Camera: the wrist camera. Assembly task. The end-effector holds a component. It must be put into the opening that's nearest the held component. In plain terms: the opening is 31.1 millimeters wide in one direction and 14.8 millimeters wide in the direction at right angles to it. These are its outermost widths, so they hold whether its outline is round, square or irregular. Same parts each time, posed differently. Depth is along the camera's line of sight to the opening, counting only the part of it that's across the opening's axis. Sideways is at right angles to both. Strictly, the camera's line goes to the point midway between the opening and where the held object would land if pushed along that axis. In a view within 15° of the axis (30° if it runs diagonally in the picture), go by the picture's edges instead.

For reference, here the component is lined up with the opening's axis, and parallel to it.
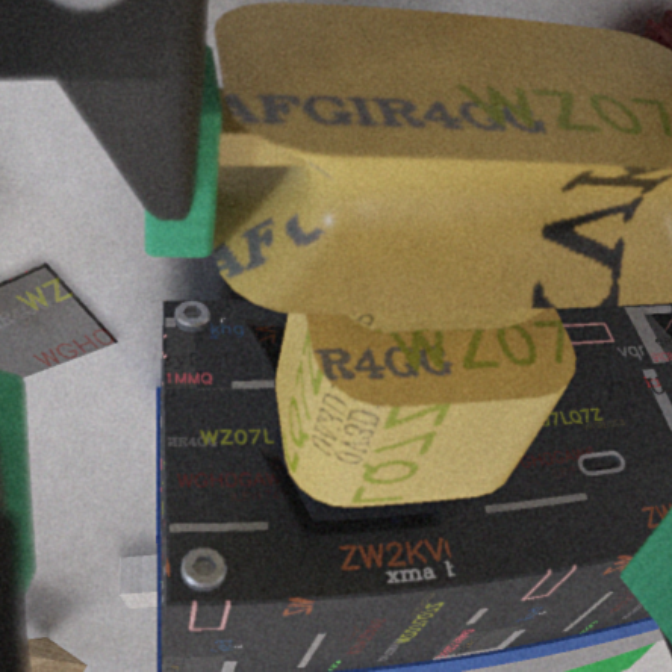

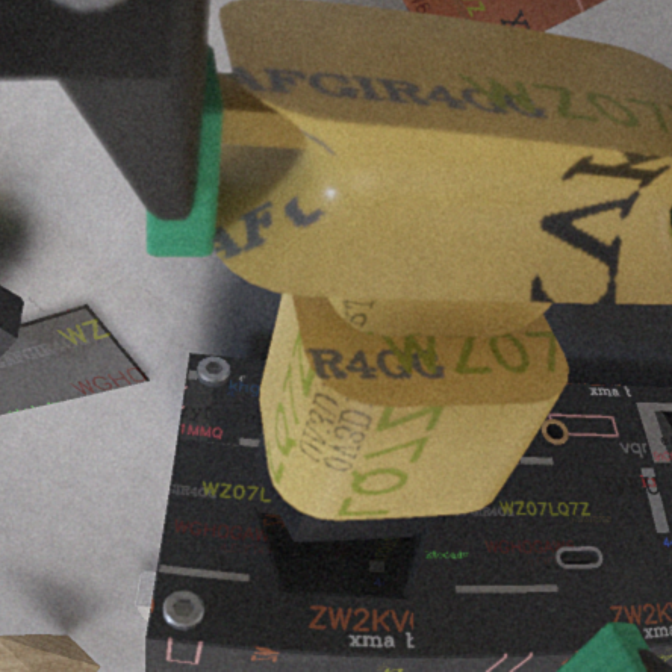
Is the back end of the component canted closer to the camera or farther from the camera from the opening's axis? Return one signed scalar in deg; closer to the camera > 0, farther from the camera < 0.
-5
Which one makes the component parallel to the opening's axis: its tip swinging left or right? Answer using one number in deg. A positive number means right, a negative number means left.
+1

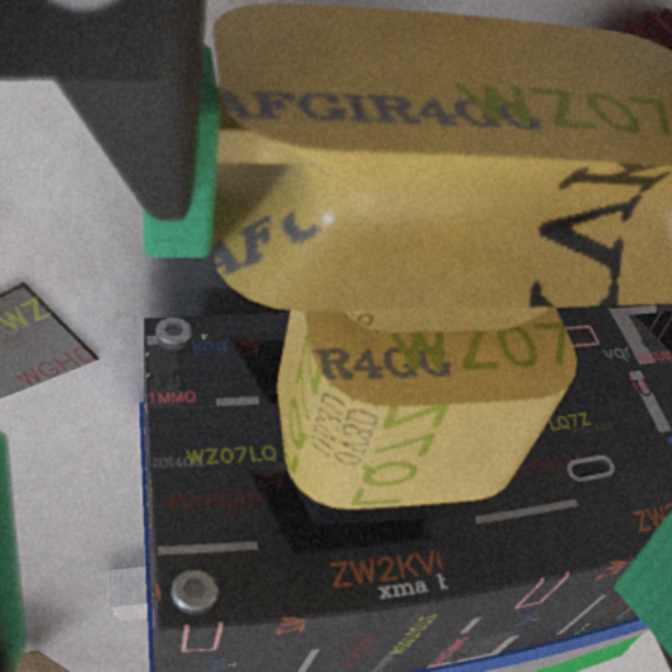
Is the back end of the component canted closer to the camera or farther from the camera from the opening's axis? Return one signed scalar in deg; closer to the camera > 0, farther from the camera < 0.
0
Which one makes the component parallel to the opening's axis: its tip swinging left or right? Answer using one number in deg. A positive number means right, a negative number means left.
-1
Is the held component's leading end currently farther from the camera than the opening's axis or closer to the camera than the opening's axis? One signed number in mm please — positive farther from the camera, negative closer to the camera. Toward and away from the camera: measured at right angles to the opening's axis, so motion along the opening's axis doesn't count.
+2.3

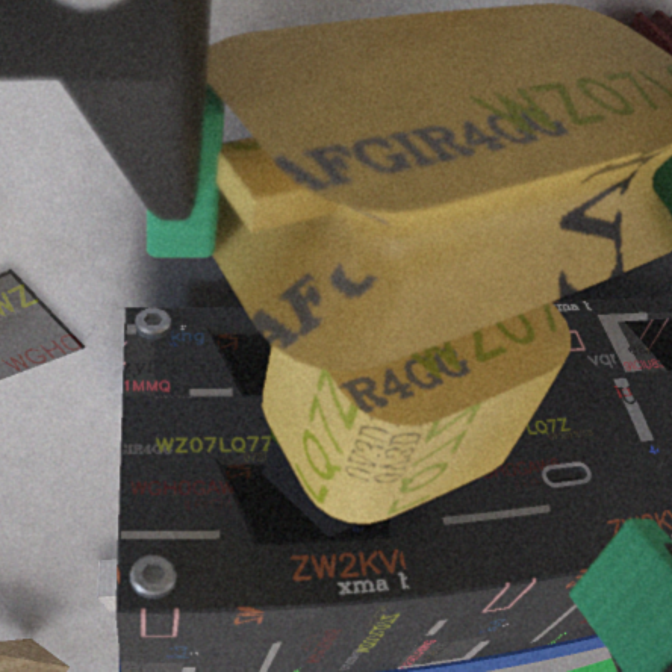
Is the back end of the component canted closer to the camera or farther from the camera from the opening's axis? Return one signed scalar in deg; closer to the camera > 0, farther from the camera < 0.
0
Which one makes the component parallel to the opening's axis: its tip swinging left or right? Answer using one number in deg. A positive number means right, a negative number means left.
0
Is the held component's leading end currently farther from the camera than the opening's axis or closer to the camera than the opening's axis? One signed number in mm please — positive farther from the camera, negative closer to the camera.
+3.7

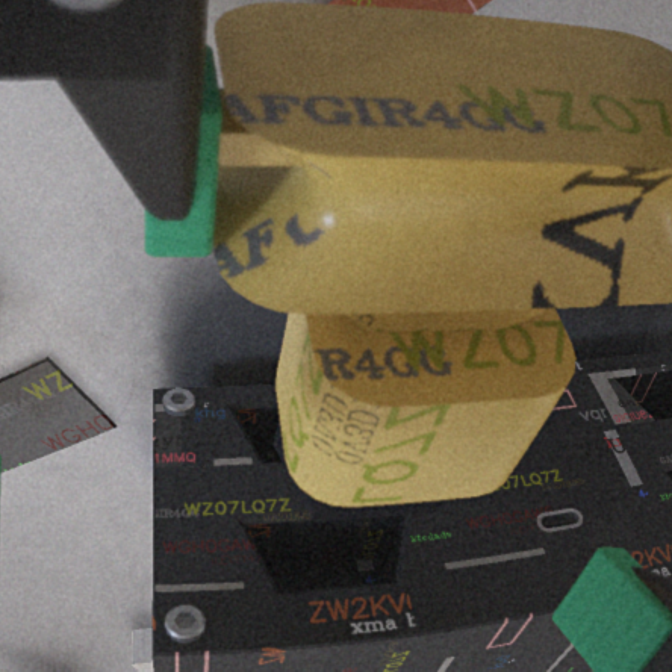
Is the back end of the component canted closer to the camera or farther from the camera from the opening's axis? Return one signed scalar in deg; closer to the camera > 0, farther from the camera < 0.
+5
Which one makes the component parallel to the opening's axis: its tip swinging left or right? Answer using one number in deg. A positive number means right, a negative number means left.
+5
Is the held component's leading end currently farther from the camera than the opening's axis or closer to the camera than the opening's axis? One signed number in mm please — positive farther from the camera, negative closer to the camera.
+1.2
